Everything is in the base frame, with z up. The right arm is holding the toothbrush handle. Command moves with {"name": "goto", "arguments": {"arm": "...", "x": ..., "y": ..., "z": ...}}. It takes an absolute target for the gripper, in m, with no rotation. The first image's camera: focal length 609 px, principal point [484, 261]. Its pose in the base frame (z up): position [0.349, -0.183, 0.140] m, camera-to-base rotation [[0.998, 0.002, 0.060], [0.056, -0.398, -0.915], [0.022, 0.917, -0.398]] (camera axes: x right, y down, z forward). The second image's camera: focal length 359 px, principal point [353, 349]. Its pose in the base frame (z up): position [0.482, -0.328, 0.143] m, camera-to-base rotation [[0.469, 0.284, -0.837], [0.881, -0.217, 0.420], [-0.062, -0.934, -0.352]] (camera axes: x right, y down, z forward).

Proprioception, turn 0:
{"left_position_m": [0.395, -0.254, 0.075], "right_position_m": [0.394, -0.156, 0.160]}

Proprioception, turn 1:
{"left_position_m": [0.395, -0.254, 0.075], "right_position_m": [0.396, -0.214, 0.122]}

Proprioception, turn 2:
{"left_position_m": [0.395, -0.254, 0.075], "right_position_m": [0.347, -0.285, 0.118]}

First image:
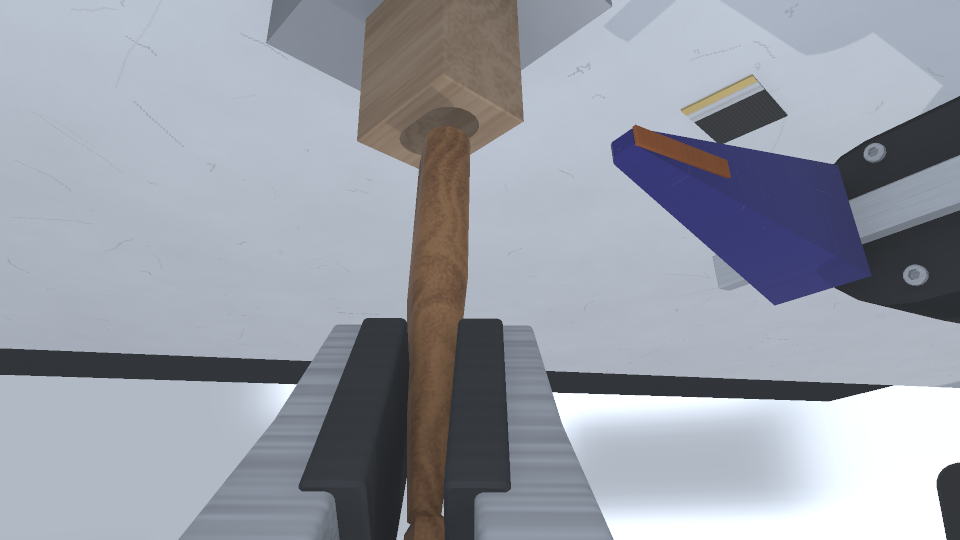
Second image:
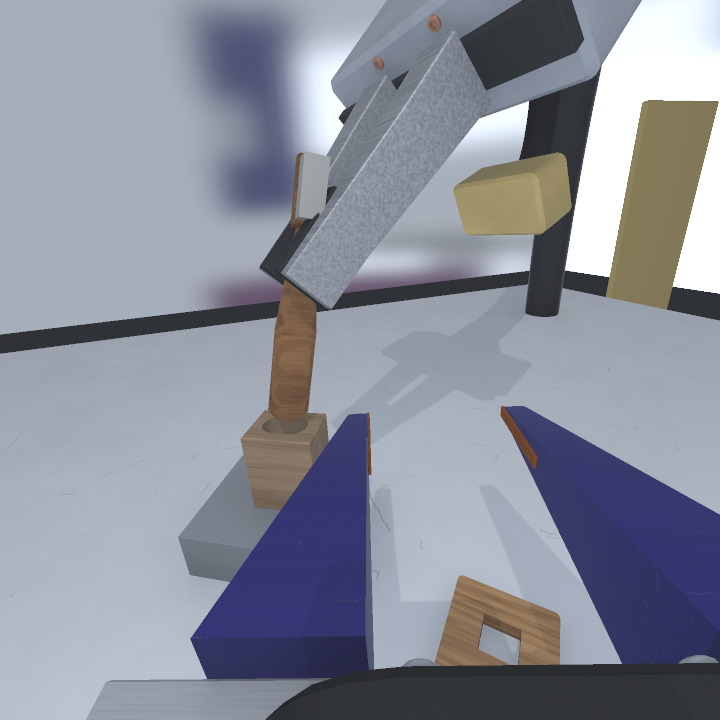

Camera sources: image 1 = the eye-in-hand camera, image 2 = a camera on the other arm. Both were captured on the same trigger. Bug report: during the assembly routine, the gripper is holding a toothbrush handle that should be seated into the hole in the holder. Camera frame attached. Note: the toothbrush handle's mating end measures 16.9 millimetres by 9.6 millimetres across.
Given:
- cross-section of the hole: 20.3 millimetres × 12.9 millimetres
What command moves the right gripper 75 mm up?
{"name": "goto", "arguments": {"arm": "right", "x": 0.347, "y": -0.285, "z": 0.193}}
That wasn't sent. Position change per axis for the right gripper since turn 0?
[-0.047, -0.129, -0.042]
